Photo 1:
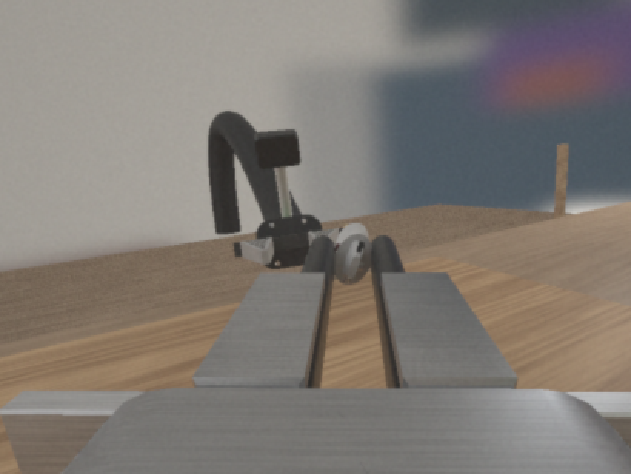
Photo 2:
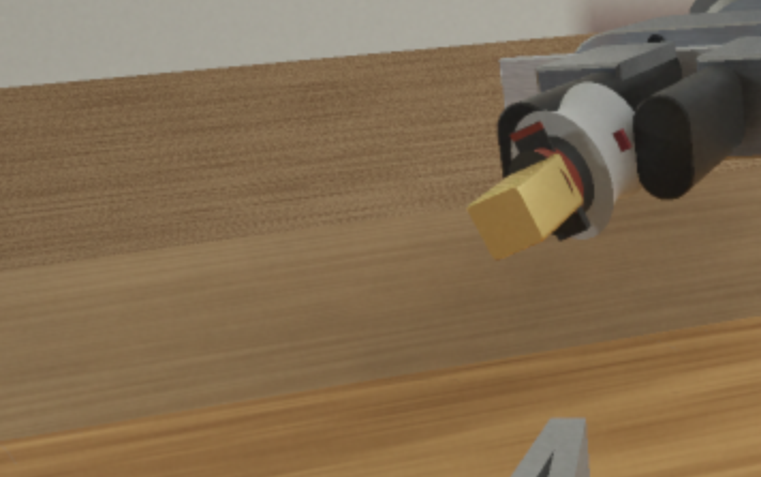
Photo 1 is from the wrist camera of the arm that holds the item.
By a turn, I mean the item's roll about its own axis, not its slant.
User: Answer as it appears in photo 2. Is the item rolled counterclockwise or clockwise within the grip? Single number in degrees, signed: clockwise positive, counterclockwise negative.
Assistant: -20
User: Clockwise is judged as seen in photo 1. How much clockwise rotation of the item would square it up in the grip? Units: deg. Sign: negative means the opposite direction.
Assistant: -20
